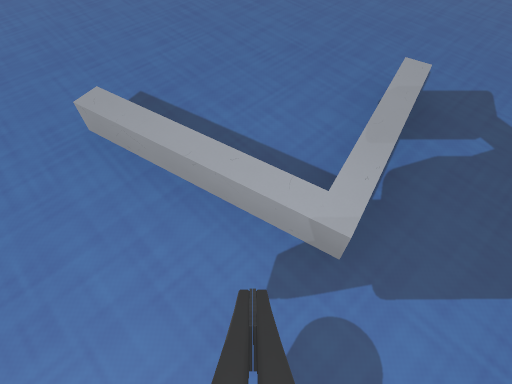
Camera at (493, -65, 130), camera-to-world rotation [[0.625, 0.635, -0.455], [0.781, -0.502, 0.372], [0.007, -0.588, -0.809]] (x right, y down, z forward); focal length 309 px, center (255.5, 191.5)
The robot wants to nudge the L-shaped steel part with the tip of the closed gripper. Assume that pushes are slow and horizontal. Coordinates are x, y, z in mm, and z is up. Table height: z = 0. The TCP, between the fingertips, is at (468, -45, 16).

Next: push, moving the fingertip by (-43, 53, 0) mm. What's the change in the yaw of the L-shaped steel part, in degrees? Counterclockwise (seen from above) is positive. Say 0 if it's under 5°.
0

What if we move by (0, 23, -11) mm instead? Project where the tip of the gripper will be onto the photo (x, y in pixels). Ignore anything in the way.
(296, 278)

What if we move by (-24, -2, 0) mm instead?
(210, 260)
